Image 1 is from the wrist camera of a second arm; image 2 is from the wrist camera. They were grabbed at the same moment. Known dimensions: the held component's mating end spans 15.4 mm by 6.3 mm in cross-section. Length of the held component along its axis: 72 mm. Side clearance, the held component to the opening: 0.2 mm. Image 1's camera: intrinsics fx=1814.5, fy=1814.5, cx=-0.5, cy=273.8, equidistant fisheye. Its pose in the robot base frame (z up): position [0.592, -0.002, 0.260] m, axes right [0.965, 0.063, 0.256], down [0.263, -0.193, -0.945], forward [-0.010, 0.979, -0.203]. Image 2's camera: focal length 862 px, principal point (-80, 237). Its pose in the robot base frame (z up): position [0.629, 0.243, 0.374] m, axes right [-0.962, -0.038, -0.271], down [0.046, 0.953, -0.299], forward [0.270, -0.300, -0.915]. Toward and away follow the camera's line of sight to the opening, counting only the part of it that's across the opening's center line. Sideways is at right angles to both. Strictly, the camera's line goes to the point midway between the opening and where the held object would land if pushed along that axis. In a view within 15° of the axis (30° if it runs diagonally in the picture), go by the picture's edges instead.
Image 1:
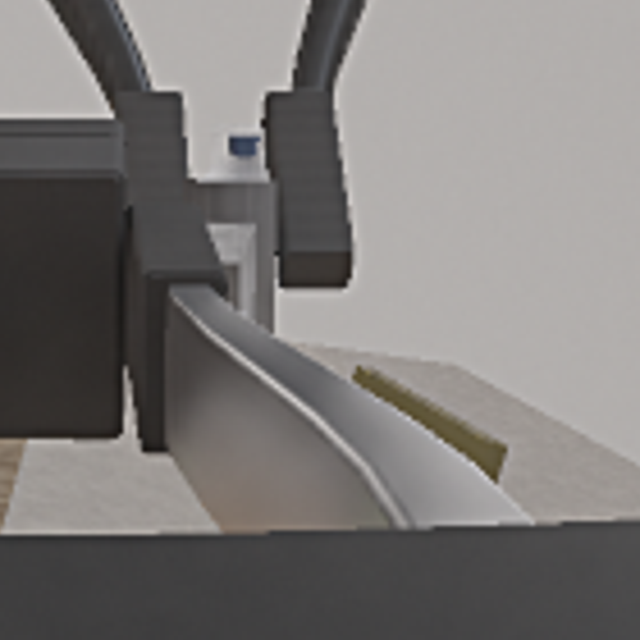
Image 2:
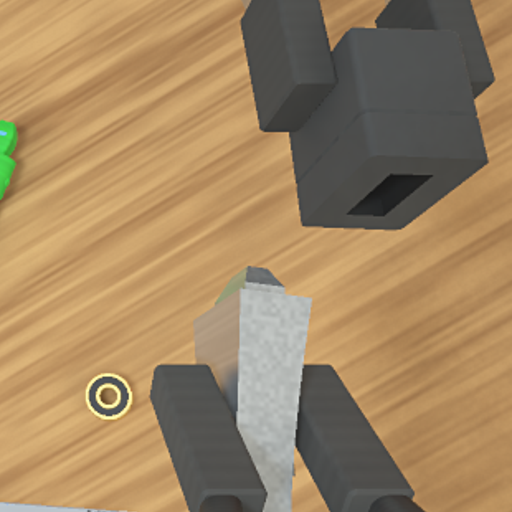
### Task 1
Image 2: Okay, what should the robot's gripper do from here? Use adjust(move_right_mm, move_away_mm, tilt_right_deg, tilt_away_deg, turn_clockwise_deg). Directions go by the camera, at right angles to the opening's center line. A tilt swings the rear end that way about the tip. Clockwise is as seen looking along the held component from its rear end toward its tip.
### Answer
adjust(22.6, 0.4, 8, -3, 0)
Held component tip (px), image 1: (225, 296)
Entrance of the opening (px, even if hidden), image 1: (41, 242)
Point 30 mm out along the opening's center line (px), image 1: (52, 178)
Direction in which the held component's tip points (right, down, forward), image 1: [-0.17, 0.18, -0.97]
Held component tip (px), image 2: (249, 273)
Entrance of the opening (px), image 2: (387, 196)
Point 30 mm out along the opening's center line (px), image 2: (419, 374)
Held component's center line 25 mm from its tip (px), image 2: (243, 420)
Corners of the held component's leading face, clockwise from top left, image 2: (231, 277), (247, 265), (267, 268), (250, 280)
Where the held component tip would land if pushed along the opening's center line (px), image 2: (242, 214)
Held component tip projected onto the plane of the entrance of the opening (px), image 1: (230, 326)
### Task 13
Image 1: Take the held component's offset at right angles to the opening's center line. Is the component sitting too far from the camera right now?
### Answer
Yes
